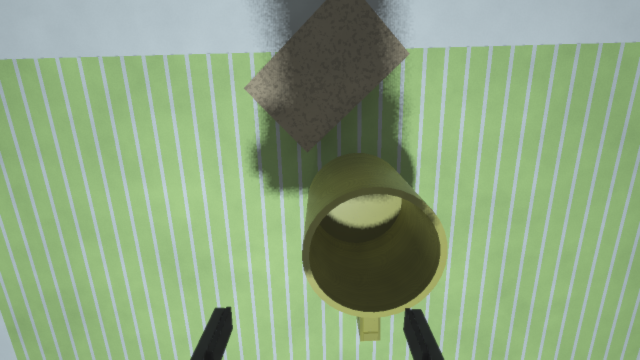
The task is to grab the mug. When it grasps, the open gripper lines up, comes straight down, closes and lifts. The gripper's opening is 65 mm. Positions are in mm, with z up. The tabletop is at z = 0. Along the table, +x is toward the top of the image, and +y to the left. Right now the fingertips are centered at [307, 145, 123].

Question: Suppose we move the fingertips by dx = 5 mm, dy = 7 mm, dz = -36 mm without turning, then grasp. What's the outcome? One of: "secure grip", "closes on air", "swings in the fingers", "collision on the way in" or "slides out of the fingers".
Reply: closes on air

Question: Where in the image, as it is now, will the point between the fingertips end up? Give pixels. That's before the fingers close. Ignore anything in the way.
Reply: [303, 257]

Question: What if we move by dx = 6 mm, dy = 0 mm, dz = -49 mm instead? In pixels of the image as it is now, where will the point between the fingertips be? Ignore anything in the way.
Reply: [318, 244]

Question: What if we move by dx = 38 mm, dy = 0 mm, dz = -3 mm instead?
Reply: [318, 221]
